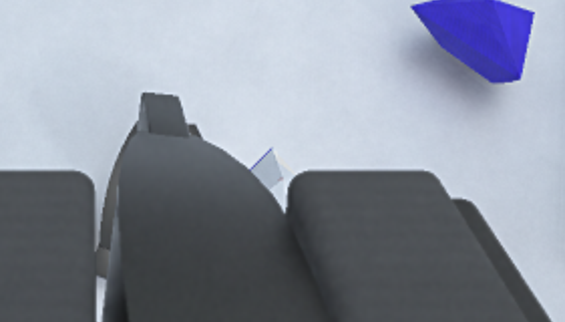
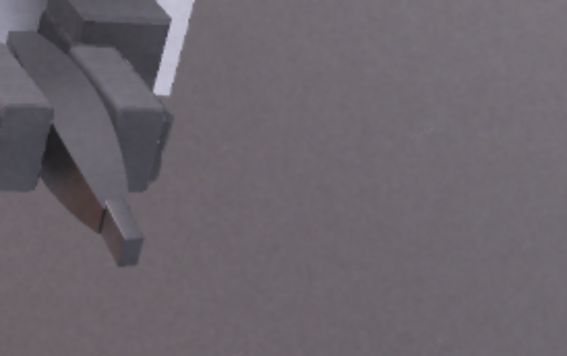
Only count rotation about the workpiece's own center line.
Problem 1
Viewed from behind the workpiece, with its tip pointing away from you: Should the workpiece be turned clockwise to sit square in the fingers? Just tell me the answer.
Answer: No
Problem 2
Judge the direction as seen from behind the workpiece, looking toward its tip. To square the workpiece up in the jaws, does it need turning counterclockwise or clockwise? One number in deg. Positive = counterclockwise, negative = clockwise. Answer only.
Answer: +6.5
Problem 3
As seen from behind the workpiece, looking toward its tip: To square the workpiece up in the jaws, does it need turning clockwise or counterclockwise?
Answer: Counterclockwise
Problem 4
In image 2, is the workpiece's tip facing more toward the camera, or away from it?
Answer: Toward
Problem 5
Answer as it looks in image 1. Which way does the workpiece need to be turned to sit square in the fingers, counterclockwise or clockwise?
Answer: Counterclockwise
